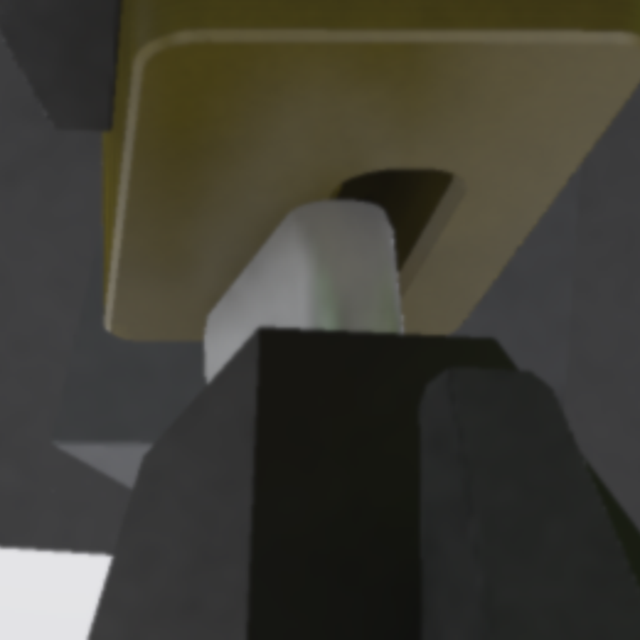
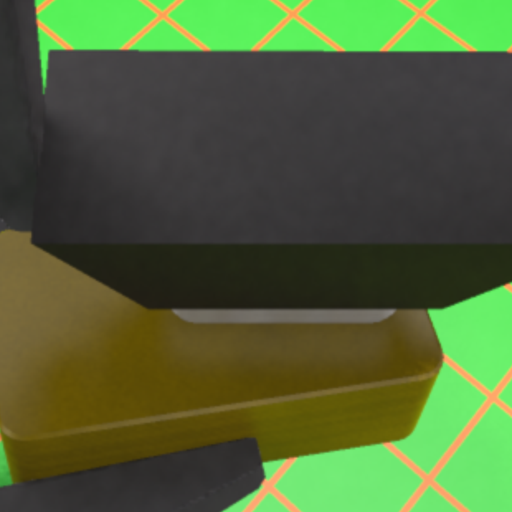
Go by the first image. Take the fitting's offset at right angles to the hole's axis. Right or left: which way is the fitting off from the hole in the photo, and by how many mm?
Left, 6.1 mm
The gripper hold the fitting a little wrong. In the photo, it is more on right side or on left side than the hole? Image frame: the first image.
Left side
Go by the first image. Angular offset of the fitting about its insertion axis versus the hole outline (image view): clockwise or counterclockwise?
clockwise
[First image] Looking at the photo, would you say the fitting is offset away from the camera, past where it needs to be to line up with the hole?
Yes
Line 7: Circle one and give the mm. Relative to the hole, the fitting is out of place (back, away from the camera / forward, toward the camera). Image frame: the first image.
Back, away from the camera, 2.2 mm
